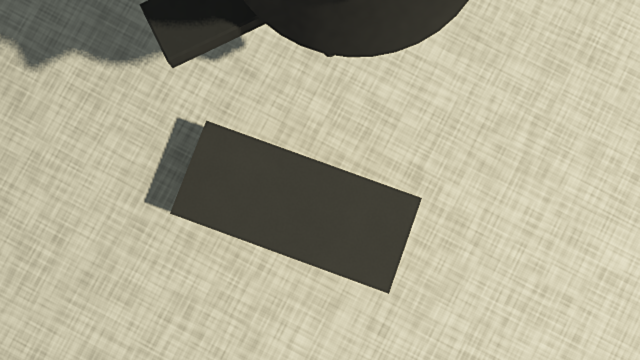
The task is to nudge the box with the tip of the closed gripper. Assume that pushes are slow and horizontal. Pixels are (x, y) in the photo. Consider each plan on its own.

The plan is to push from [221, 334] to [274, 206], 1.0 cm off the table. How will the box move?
It slides, and turns clockwise by about 25° (seen from above).

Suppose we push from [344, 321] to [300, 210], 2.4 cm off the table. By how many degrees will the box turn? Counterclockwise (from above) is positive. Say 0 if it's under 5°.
24

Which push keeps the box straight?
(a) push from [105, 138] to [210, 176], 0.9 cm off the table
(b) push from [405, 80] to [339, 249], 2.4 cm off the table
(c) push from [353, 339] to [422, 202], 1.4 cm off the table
(a)

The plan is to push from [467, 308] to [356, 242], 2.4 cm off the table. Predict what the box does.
It slides along with almost no turn.

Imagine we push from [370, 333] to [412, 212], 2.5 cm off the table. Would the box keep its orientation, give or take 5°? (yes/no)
no

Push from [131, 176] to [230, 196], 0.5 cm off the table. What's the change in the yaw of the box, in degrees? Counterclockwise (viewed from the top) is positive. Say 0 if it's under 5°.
0

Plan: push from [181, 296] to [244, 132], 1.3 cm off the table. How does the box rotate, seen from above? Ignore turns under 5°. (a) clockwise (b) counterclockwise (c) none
a

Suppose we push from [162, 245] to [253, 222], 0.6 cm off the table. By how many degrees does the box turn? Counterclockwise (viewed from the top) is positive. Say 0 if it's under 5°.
-23

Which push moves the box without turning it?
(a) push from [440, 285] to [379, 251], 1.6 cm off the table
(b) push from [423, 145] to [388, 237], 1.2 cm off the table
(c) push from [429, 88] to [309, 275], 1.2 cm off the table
(a)
